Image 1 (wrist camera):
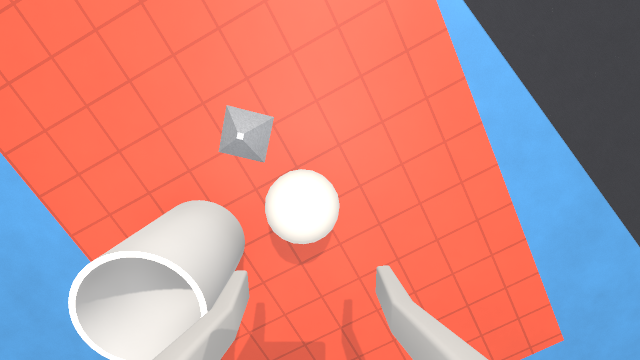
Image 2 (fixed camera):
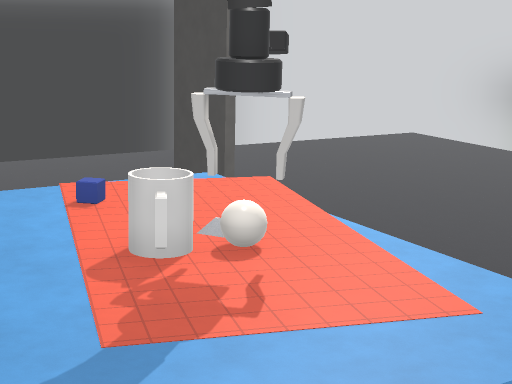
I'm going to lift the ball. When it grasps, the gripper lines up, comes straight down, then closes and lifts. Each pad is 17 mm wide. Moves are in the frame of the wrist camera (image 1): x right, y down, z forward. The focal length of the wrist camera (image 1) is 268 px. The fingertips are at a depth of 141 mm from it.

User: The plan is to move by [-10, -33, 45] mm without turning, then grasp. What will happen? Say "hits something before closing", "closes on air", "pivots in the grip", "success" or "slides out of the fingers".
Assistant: success

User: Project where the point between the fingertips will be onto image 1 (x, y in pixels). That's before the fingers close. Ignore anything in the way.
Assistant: [299, 209]

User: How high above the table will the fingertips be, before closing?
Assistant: 33 mm
